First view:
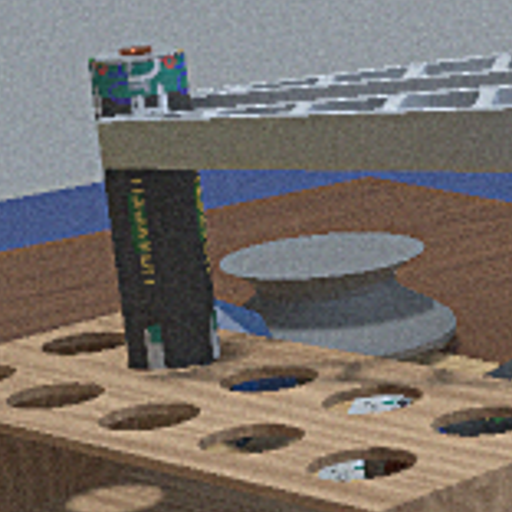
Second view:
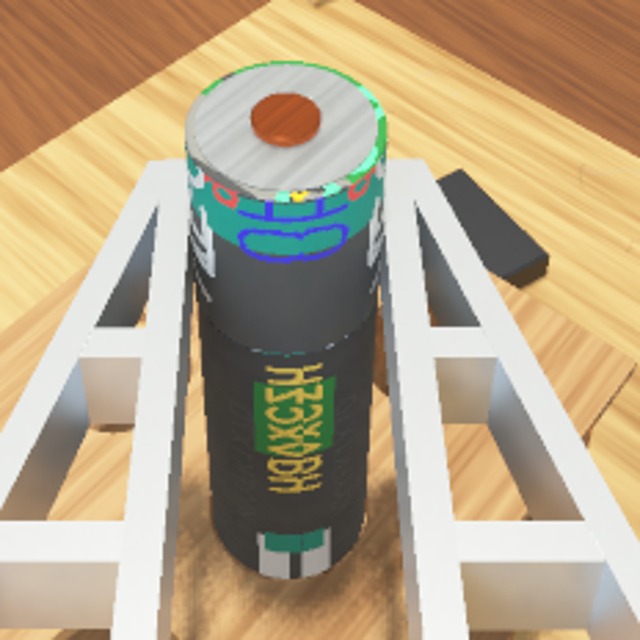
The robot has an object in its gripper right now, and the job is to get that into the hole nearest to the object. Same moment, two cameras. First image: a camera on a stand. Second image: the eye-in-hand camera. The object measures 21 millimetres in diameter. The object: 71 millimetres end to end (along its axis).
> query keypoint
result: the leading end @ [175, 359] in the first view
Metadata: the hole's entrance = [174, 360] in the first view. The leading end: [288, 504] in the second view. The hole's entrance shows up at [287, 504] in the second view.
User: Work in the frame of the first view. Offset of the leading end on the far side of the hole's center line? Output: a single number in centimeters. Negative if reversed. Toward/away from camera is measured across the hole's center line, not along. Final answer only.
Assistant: 0.0
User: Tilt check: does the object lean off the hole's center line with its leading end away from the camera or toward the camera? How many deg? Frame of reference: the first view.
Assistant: 0 degrees
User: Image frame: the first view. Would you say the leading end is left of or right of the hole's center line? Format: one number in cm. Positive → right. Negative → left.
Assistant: 0.0
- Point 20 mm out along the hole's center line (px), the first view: [163, 275]
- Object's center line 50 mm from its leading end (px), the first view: [147, 143]
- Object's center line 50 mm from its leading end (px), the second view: [286, 255]
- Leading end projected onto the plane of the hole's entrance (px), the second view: [288, 505]
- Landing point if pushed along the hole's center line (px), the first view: [175, 360]
